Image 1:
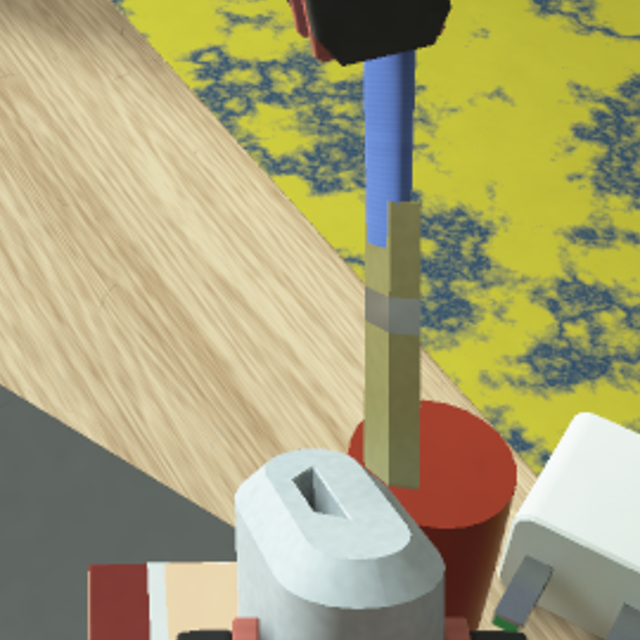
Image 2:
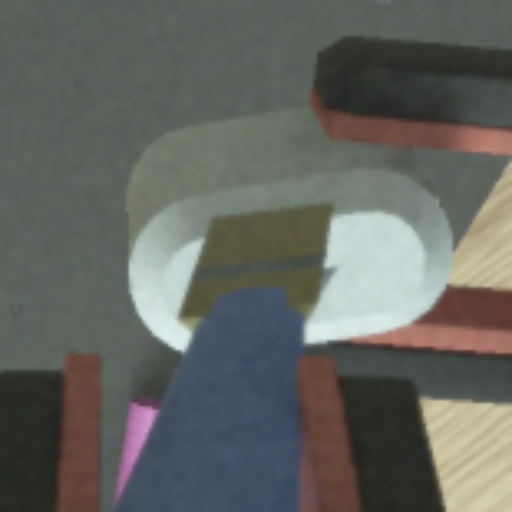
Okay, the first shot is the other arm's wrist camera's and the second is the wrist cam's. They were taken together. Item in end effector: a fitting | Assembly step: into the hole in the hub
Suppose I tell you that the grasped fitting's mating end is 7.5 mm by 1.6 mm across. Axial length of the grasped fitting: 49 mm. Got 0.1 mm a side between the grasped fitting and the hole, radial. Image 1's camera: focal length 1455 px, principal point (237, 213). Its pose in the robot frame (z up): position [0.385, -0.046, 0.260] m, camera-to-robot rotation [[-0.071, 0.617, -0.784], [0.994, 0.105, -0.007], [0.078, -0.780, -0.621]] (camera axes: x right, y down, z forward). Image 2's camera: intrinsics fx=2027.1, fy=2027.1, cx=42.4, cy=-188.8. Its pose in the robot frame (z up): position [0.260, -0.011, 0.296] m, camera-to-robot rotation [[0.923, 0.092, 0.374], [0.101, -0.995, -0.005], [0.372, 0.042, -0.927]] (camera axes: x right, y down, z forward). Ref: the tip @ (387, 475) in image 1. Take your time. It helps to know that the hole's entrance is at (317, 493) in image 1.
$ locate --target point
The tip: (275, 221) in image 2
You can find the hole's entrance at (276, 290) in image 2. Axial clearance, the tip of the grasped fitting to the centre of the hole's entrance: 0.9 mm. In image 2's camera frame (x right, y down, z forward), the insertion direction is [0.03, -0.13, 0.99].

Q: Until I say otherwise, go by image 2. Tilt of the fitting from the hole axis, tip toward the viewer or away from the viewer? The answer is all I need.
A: Away

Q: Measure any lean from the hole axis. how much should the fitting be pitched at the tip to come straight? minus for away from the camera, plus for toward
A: +3.6°

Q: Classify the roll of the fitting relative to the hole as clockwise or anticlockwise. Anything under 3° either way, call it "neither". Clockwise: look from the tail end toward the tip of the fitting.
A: neither

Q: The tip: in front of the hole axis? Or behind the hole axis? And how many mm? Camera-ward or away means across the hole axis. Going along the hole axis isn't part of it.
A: 5 mm in front

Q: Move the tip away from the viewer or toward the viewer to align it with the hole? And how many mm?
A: 5 mm away

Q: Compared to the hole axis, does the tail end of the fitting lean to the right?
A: No

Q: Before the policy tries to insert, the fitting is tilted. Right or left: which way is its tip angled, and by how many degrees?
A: Right, 8.0 degrees
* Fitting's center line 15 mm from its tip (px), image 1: (388, 247)
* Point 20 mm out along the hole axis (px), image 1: (313, 195)
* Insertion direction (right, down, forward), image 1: [0.03, 0.97, 0.26]
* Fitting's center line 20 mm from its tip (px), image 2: (246, 338)
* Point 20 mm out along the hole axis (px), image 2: (307, 431)
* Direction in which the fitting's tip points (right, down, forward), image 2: [0.18, -0.10, 0.98]
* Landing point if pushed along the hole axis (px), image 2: (273, 216)
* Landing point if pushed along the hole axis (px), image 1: (387, 487)

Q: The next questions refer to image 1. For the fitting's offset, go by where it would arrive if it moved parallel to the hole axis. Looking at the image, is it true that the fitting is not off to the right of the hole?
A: No

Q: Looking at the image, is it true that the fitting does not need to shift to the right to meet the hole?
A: Yes
